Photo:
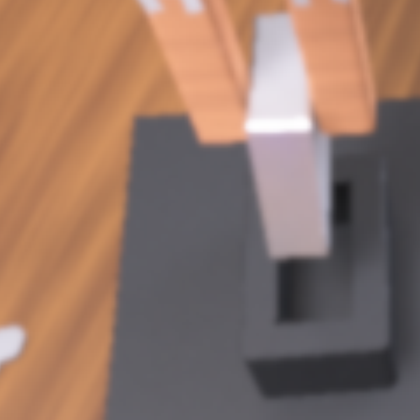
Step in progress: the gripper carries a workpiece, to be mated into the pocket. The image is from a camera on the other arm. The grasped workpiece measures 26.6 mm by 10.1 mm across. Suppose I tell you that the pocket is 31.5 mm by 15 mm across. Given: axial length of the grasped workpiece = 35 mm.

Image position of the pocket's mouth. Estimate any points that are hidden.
x=314, y=250

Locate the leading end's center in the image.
x=301, y=201

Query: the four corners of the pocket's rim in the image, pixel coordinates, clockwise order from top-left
x=278, y=185, x=351, y=180, x=353, y=319, x=275, y=324

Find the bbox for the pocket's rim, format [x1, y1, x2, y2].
[275, 180, 353, 324]

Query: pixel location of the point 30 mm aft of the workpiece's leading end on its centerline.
x=284, y=88

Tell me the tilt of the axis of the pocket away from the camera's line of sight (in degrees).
30°

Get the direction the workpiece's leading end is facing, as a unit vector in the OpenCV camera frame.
[-0.04, 0.64, 0.77]

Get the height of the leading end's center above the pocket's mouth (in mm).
17.5 mm

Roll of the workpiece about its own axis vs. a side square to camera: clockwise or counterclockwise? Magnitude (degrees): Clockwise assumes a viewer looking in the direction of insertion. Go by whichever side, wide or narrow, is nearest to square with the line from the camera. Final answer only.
Clockwise, 8°

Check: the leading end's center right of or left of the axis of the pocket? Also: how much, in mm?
Right, 0.3 mm

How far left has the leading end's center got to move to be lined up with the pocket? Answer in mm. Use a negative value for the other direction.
0.3

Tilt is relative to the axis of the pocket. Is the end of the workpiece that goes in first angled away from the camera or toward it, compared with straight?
toward

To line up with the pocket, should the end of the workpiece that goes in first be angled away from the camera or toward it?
away

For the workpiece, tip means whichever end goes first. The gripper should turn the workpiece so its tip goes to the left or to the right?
So the tip goes to the right.

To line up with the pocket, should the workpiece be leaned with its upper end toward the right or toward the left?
Its upper end should be leaned toward the left.
